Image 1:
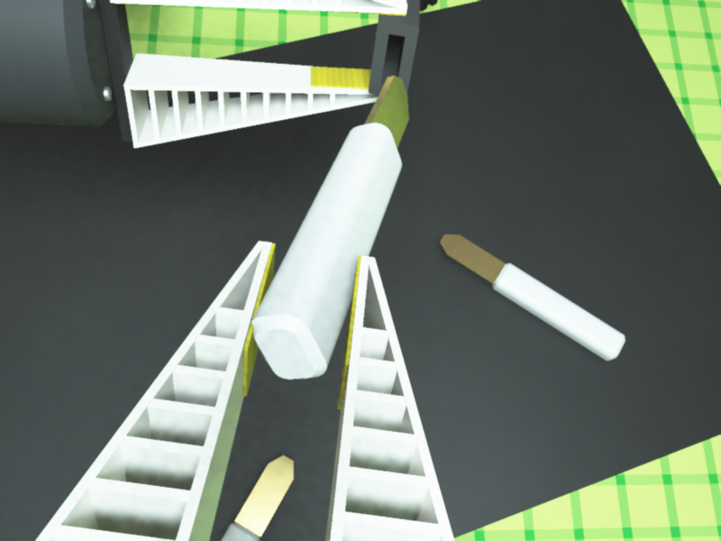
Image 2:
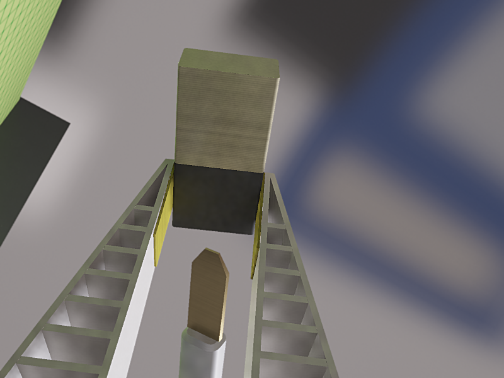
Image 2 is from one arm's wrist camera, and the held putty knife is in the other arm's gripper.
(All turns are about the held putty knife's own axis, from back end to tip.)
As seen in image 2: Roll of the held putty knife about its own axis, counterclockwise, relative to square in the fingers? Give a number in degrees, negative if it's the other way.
-27
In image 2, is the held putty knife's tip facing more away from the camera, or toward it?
toward
